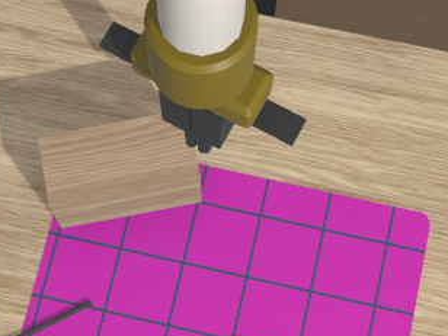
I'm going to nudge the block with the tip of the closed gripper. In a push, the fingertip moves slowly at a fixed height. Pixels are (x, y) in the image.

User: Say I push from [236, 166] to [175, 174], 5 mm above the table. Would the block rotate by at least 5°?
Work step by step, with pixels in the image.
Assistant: In the image, it goes mostly left.
The center of mass is at [122, 170]. Projected to the push's height, it's at [125, 180].
The push's line passes through the center of mass.
Pushing left, through the center of mass, slides it with almost no turn.
Answer: No
